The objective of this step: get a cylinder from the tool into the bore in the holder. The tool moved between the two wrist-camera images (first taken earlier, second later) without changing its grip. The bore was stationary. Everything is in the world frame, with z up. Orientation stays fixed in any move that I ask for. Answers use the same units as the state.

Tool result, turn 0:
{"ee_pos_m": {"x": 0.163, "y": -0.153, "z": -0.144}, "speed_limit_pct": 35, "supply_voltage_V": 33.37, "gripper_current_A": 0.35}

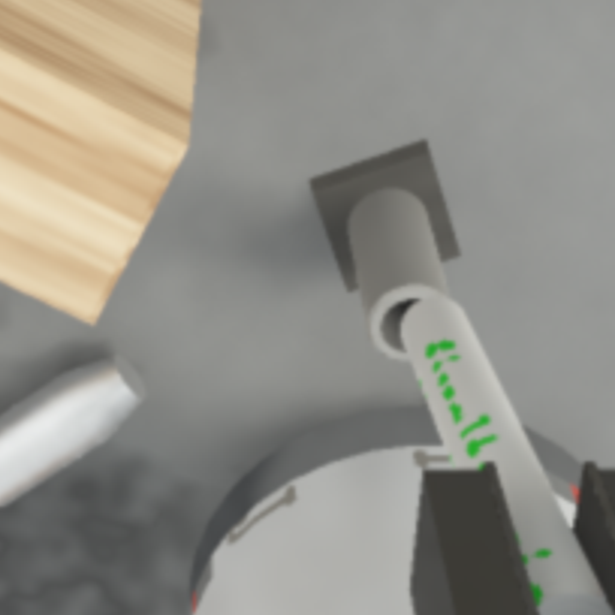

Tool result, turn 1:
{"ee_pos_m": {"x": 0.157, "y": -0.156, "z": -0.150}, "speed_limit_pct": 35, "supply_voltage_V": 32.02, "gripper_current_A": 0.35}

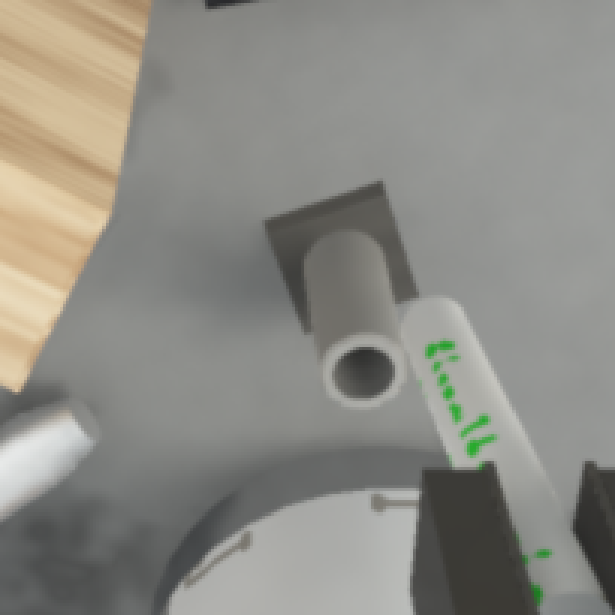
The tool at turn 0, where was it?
{"x": 0.163, "y": -0.153, "z": -0.144}
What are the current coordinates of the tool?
{"x": 0.157, "y": -0.156, "z": -0.150}
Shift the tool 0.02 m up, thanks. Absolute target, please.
{"x": 0.157, "y": -0.156, "z": -0.130}
